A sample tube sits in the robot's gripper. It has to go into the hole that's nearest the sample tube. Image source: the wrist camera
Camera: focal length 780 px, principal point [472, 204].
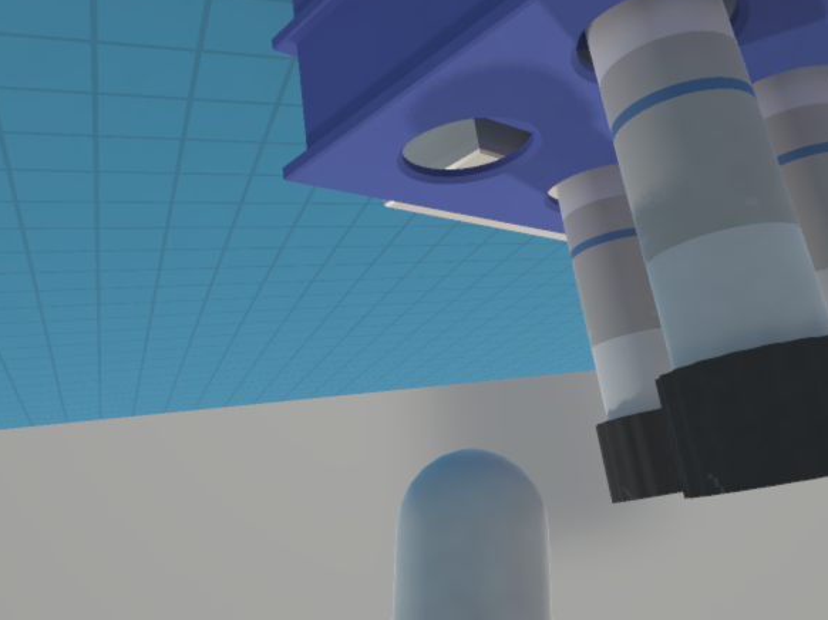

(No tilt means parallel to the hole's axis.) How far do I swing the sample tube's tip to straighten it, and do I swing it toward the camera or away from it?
5°, toward the camera
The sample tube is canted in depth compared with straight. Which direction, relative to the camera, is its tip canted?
Away from the camera
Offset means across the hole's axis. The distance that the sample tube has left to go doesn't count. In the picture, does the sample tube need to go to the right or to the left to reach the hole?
It needs to go to the right.
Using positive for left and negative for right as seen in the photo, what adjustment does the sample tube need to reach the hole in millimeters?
-5.9 mm
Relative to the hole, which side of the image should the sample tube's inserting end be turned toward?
Left
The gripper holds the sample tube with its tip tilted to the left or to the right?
The tip is tilted to the right.
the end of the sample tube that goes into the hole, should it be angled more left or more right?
left
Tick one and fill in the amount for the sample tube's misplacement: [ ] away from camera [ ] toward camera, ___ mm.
Toward camera, 12.3 mm
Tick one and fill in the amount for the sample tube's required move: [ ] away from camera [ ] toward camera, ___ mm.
Away from camera, 12.3 mm
